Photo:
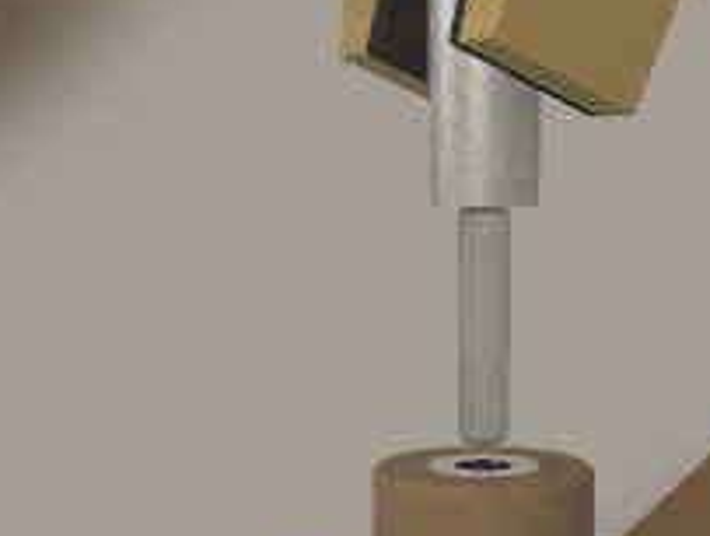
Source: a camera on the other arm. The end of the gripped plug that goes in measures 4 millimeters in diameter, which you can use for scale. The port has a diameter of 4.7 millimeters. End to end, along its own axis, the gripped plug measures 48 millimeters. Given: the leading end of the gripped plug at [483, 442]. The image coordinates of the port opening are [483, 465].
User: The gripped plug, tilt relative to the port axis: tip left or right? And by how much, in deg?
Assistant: 0°

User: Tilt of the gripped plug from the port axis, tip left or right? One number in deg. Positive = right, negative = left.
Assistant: 0
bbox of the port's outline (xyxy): [454, 459, 513, 471]
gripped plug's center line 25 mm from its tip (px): [485, 108]
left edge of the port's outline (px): [454, 465]
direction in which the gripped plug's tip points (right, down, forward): [0.00, 0.97, 0.23]
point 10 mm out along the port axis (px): [484, 337]
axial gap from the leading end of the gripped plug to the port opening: 2 mm
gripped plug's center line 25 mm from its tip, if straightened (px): [484, 108]
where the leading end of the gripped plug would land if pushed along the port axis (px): [483, 465]
